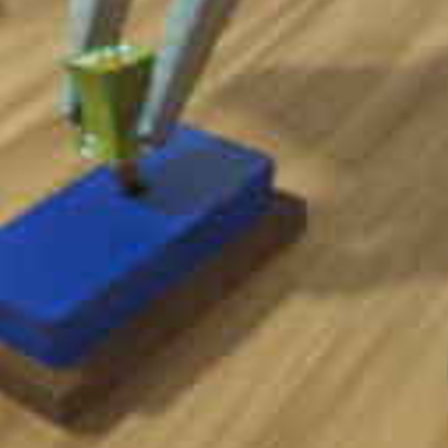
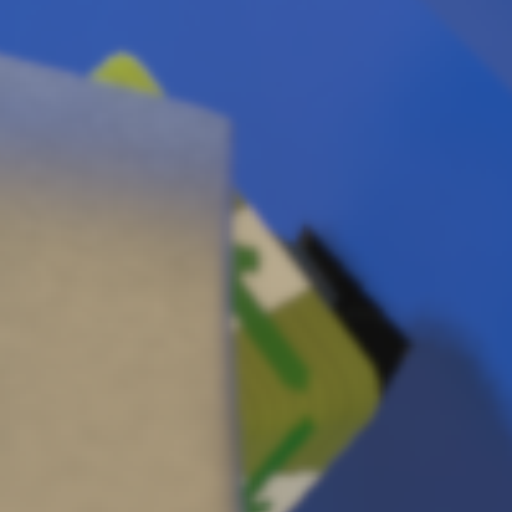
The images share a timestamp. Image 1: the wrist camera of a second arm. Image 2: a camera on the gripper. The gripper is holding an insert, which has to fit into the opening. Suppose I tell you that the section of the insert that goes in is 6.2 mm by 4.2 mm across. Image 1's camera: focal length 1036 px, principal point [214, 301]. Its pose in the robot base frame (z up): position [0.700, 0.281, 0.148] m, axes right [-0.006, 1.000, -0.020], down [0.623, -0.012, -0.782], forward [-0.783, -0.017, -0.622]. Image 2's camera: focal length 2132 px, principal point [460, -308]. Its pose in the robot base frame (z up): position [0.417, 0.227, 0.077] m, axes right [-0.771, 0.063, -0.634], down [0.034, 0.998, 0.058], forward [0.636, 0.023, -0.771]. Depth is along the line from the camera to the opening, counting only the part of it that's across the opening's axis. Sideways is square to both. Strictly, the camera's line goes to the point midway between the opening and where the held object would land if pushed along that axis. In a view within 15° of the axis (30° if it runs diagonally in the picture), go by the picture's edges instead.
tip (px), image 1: [126, 188]
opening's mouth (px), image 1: [135, 189]
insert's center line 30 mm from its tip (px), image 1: [111, 70]
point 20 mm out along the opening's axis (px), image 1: [129, 118]
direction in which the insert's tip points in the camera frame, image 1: [0.08, 0.85, 0.52]
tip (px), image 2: [306, 283]
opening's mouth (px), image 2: [334, 325]
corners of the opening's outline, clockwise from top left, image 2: [307, 233], [405, 344], [362, 418], [267, 307]
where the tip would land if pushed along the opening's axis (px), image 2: [321, 277]
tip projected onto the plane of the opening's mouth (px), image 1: [126, 191]
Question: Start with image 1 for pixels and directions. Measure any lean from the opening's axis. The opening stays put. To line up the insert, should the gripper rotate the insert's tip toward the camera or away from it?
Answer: Rotate the tip 8° away from the camera.
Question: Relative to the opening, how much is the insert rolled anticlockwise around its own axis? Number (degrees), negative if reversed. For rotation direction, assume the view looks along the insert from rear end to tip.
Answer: -7
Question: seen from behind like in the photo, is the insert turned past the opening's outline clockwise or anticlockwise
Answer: clockwise
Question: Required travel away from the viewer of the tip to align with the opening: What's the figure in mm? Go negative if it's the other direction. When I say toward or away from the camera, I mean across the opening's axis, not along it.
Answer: 0
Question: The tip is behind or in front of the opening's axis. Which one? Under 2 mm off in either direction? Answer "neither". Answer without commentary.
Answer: neither
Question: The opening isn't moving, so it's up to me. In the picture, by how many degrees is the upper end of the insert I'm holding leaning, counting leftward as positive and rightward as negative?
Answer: 2°
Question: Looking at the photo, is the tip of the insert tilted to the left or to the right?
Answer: To the right.
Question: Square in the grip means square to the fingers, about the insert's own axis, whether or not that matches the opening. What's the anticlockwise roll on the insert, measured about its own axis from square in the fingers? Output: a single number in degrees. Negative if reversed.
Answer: -19
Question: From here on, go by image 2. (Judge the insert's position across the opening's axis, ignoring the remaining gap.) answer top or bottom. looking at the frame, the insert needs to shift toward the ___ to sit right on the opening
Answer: bottom
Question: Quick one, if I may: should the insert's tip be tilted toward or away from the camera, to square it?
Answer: Toward
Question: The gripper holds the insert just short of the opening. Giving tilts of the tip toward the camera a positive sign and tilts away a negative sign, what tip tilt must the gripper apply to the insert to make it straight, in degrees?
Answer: +8°
